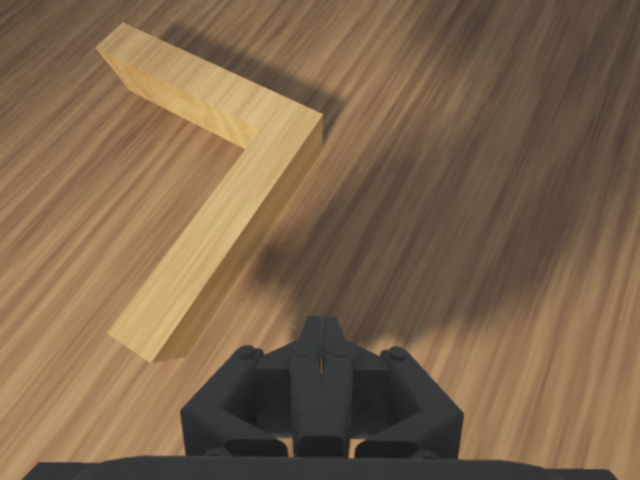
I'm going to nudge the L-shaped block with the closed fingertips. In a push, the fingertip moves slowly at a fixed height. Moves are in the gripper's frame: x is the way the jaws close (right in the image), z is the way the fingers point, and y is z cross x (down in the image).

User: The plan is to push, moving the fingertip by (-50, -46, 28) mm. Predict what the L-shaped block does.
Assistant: It slides, and turns clockwise by about 20° (seen from above).
